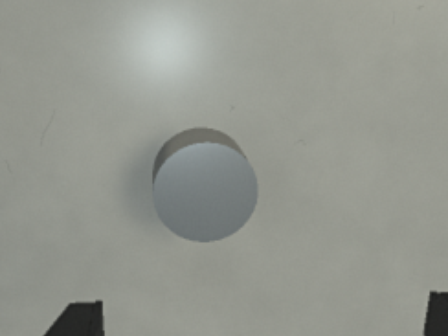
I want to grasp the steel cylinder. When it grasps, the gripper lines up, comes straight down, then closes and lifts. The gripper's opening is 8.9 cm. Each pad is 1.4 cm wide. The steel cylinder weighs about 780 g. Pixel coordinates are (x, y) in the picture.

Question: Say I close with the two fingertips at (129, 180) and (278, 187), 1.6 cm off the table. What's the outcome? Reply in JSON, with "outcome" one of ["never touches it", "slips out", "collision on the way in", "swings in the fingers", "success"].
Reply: {"outcome": "success"}
